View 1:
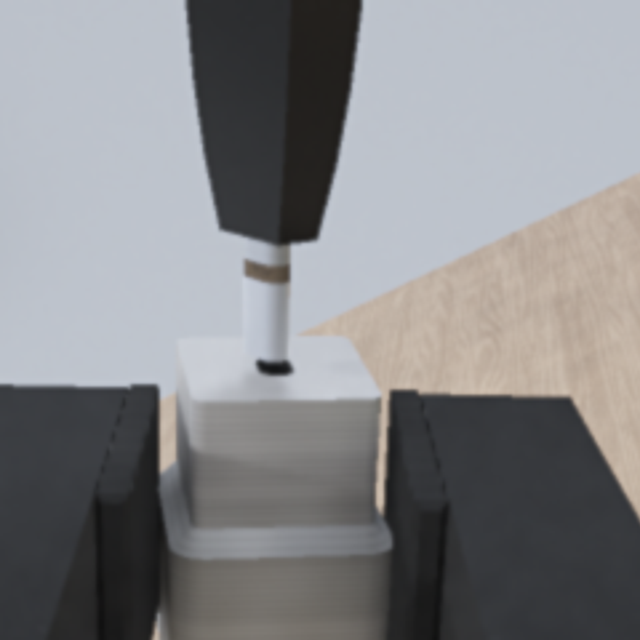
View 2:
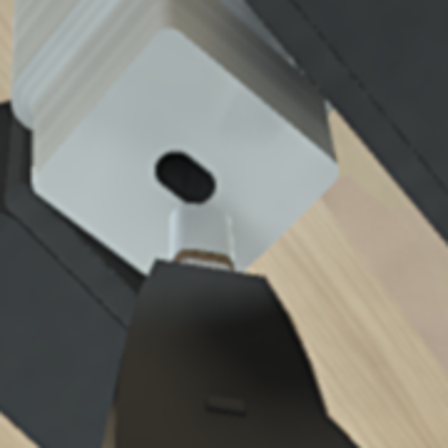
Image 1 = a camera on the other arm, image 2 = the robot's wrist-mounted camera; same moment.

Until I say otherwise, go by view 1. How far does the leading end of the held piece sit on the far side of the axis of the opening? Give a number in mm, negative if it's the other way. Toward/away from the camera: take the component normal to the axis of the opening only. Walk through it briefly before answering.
View 1: tip at [266, 355], opening at [274, 366]
View 2: tip at [200, 220], opening at [185, 178]
Let g be the gap along the axis, d the offset away from view 1's camera, and s the offset to the right in view 1
s ≈ -0.6 mm
In view 1 it looks 0.8 mm out along the axis: 0.95 g + 0.3 d = 0.8
In view 2 it looks 2.6 mm out along the axis: 0.49 g - 0.72 d - 0.49 s = 2.6
Solving: g = 1.5 mm, d = -2.2 mm
Answer: -2.2
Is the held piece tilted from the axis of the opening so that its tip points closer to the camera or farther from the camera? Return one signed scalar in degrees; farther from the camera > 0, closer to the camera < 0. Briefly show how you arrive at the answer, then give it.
If it were straight, the held piece would be seen about 73° from end-on
It's seen about 75° from end-on
Its tail end leans 75 - 73 = 2° farther from the camera, so its tip points closer to the camera
Answer: -2
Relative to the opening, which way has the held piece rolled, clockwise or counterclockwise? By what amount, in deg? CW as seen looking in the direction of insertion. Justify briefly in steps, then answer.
Across its tip, its midline runs from [254, 357] to [277, 353]
Matched to the opening, that would run from [251, 355] to [280, 354]
So it's rolled about 30° counterclockwise
Answer: counterclockwise, 30°
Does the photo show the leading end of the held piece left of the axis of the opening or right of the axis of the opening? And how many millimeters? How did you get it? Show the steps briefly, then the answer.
Tip at [266, 355], opening at [274, 366]
Gap along the axis ≈ 1.5 mm
Pushed straight in, it lands at [265, 375]
Its miss has a component of 9.0 px left
Scale that way ≈ 14.13 px/mm
Offset = 9.0 / 14.13 = 0.6 mm
Answer: left, 0.6 mm
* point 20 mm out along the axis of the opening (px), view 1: [282, 72]
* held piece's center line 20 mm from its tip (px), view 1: [270, 51]
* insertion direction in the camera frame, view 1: [-0.02, 0.89, 0.45]
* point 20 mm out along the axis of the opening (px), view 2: [203, 367]
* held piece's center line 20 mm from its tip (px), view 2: [209, 408]
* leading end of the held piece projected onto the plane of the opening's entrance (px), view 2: [199, 207]
